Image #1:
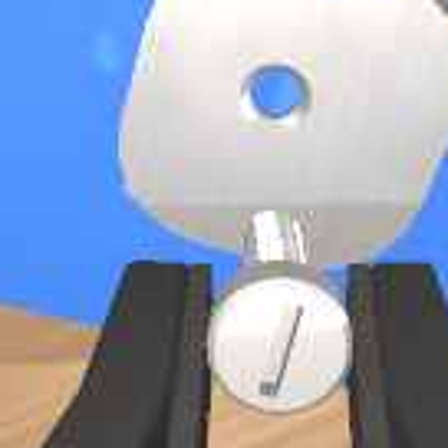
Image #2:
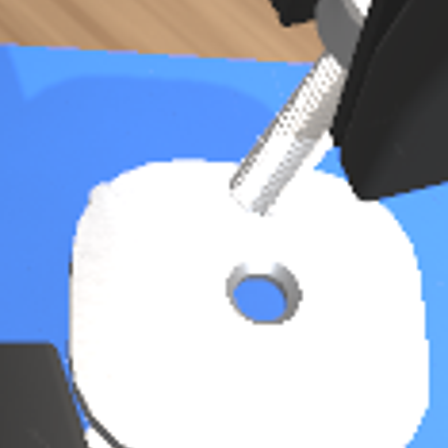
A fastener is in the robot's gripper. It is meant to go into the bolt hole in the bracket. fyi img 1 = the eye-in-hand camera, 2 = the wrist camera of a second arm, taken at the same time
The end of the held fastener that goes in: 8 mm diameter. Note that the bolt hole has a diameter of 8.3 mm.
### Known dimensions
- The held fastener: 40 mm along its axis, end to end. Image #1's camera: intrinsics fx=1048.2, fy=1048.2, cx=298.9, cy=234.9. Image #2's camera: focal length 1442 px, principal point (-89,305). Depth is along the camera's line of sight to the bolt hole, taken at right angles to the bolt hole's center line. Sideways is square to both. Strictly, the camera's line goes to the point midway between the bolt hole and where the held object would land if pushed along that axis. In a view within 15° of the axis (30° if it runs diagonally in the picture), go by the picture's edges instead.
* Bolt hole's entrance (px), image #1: (275,98)
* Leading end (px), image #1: (272,235)
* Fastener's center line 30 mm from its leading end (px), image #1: (278,315)
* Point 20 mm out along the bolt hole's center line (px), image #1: (275,149)
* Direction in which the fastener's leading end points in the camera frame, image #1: [-0.05, -0.30, 0.95]
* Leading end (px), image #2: (256,192)
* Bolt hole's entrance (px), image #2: (263,291)
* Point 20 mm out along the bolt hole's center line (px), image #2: (296,224)
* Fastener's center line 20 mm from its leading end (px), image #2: (325,103)
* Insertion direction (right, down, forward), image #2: [-0.01, 0.46, 0.89]
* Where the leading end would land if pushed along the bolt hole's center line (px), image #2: (211,298)
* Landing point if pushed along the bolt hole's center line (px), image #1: (271,145)

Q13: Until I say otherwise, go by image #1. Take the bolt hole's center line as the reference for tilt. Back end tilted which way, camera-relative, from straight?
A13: Toward the camera.

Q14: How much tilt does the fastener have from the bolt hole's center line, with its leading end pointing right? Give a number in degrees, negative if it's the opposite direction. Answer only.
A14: -1

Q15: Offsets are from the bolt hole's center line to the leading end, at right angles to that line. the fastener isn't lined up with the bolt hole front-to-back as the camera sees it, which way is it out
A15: back, away from the camera

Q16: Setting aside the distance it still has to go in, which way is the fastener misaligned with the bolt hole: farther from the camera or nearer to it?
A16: Farther

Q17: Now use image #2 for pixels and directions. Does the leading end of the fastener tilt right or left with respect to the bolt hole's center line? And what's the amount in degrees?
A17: Left, 9°

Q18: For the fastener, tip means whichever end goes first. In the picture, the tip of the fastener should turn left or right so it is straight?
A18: right

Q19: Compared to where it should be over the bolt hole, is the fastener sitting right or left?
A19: left

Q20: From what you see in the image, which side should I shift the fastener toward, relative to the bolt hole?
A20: The right
